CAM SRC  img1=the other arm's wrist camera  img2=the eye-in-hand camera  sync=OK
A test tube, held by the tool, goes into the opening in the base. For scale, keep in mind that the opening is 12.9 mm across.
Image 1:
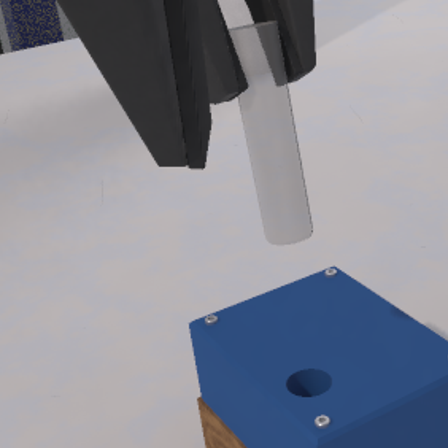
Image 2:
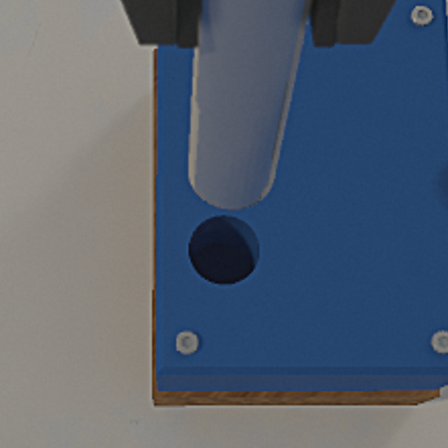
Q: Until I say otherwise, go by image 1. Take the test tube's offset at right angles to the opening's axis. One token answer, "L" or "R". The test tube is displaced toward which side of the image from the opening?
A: L
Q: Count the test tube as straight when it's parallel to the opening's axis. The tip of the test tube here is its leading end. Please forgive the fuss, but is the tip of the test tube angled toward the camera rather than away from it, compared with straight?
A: Yes
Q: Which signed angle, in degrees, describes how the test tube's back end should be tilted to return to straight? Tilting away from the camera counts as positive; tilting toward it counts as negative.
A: -10°
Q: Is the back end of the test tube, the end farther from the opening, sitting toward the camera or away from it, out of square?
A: Away from it
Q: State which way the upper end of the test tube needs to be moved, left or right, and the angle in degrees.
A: Right, 5 degrees
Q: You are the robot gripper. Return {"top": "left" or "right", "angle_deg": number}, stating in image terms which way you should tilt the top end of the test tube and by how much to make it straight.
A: {"top": "right", "angle_deg": 5}
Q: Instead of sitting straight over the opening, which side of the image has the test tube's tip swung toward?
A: Right
